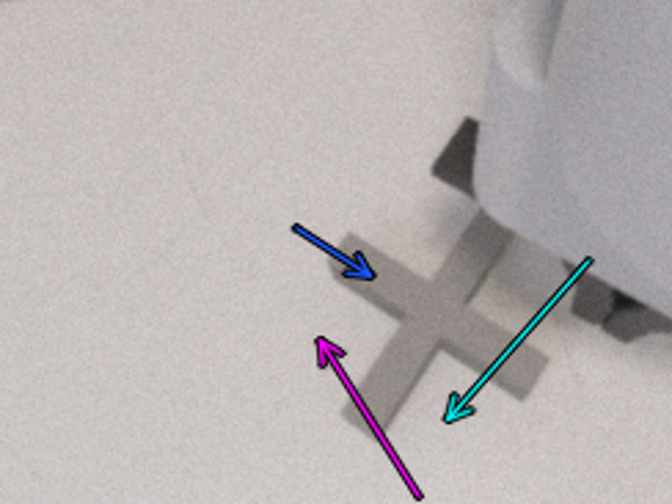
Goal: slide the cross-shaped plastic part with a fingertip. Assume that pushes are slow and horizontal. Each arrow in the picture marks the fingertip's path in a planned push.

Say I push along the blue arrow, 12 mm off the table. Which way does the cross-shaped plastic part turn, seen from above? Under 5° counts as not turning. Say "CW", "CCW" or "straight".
straight
